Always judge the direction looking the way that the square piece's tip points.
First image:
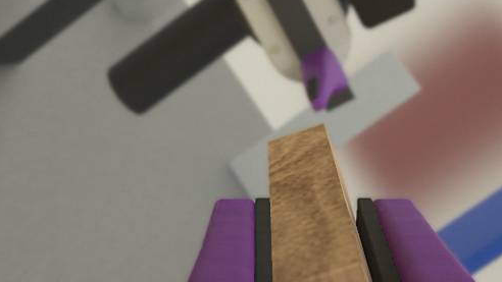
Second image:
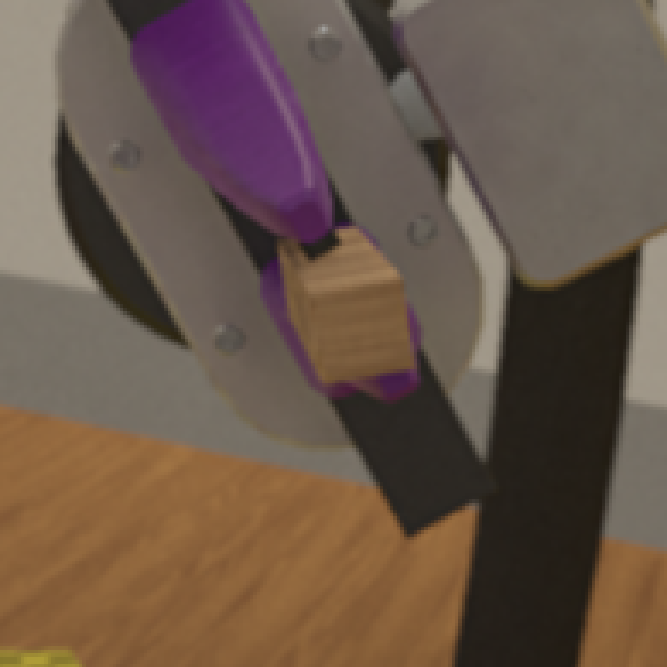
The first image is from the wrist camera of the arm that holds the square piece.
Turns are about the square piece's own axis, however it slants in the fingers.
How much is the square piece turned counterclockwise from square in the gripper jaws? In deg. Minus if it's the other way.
20
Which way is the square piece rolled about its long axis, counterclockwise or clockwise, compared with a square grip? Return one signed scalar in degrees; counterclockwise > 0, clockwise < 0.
20
